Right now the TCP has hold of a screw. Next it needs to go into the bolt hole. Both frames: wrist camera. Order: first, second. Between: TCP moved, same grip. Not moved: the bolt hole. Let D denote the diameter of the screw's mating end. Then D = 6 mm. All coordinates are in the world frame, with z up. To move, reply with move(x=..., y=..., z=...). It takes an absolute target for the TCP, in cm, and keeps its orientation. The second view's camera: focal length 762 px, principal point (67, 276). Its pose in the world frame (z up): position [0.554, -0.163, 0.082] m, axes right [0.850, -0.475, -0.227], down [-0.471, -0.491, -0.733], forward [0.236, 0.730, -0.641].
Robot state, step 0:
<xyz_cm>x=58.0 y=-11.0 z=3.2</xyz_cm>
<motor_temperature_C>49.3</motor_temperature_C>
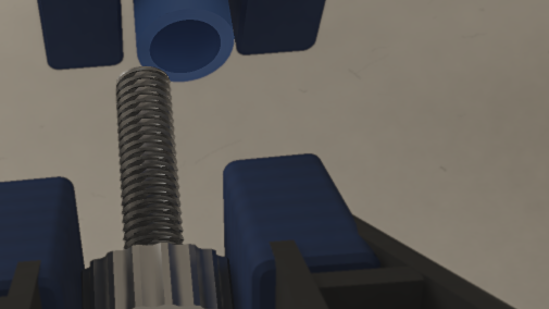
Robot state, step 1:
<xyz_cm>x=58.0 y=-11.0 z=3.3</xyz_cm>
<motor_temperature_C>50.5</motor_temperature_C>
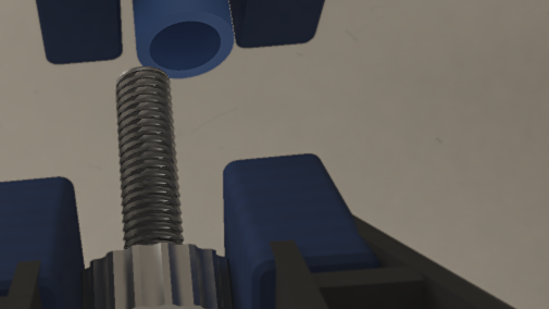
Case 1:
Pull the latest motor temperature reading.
50.5 C

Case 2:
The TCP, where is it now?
x=58.0 y=-11.0 z=3.3

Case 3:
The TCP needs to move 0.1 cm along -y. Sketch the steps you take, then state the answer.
Now at x=58.0 y=-11.0 z=3.3
Move by x=0.0 y=-0.1 z=0.0
x: 58.0 + 0.0 = 58.0
y: -11.0 - 0.1 = -11.1
z: 3.3 + 0.0 = 3.3
=> move(x=58.0, y=-11.1, z=3.3)
